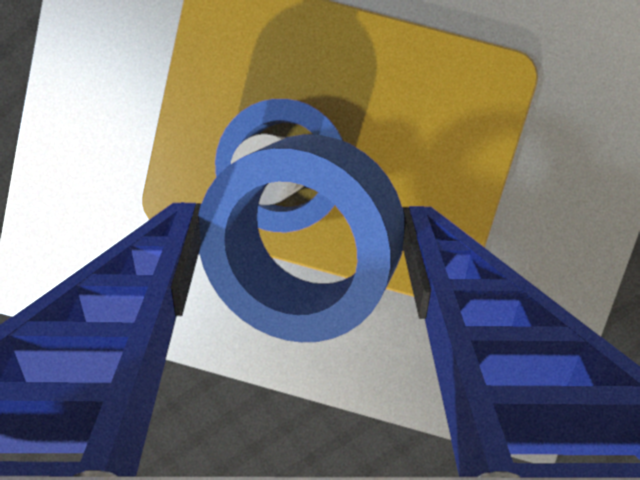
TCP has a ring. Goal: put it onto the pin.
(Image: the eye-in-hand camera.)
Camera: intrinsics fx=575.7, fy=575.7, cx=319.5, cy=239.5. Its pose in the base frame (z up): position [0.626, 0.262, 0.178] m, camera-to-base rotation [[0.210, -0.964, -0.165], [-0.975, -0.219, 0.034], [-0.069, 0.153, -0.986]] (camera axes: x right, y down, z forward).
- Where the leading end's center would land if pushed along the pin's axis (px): (321, 215)

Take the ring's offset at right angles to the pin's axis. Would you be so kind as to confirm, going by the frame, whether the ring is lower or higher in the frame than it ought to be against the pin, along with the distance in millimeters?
Lower, 10.1 mm

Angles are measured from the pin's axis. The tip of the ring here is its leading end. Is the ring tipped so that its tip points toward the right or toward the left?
Its tip points toward the right.

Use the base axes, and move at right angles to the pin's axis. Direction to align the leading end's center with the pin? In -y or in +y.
+y
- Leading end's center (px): (315, 225)
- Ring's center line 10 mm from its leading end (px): (297, 242)

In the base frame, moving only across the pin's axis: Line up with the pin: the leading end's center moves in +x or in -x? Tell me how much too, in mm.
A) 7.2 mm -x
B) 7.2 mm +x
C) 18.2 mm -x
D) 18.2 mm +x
B

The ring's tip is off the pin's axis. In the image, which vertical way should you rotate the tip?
Down

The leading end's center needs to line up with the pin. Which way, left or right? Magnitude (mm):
12.5 mm left

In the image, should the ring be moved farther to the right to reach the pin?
No
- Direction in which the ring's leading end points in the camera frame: [0.31, -0.33, 0.89]

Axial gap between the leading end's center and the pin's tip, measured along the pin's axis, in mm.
Hard to tell from nearly end-on: roughly 13 to 27 mm. A side view would settle it.
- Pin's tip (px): (264, 169)

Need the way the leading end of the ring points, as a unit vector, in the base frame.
[0.23, -0.20, -0.95]

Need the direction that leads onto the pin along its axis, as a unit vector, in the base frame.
[0.00, 0.00, -1.00]

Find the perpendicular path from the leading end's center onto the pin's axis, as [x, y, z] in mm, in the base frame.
[7.2, 14.4, 0.0]
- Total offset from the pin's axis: 16.1 mm
